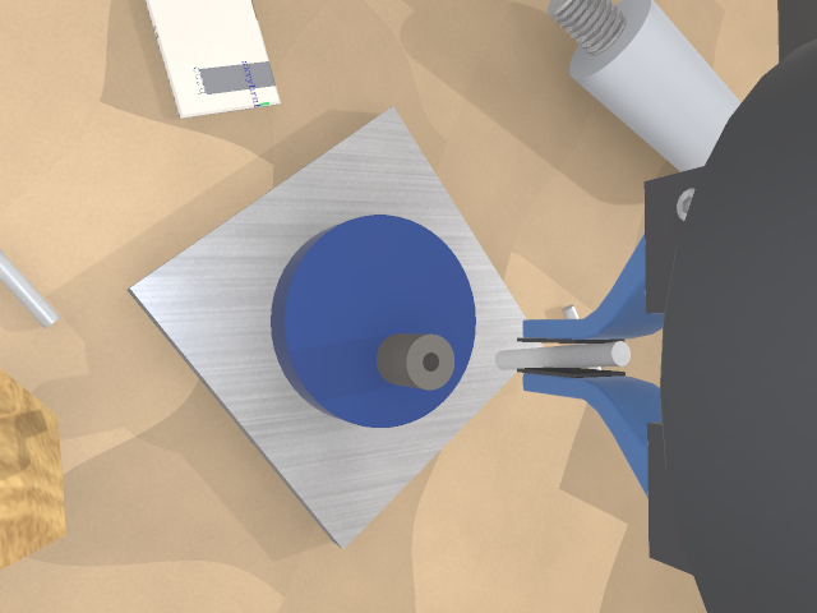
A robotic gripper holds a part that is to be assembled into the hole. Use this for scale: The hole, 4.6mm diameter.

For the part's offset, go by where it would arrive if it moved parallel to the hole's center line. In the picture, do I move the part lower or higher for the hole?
Move it lower in the picture.

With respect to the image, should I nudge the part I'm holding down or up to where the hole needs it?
down

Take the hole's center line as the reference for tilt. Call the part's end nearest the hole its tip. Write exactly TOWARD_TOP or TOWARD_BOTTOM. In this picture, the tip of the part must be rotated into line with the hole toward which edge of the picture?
TOWARD_TOP

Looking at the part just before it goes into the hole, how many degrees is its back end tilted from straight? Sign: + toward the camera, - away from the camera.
+2°

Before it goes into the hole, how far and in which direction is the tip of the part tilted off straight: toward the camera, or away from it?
2° away from the camera

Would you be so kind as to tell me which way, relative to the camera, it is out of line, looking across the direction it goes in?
Away from the camera

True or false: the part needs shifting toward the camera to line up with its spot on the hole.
True

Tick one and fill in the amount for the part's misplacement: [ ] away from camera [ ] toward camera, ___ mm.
Away from camera, 3.9 mm
